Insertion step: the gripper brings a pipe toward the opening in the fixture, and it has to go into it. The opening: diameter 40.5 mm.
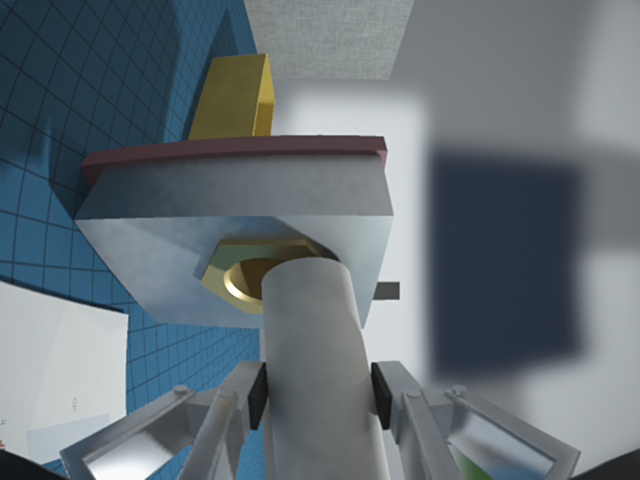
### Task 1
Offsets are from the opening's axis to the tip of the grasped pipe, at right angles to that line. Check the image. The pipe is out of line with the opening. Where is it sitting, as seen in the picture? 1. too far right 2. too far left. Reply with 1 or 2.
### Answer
1
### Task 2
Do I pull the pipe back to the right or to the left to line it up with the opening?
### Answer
left
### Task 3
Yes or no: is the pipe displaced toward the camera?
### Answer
Yes
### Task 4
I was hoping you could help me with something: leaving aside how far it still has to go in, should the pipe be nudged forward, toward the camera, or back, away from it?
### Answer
back
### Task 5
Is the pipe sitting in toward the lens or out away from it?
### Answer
in
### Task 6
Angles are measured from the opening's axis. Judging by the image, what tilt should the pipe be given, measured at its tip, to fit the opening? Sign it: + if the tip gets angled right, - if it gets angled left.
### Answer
8°
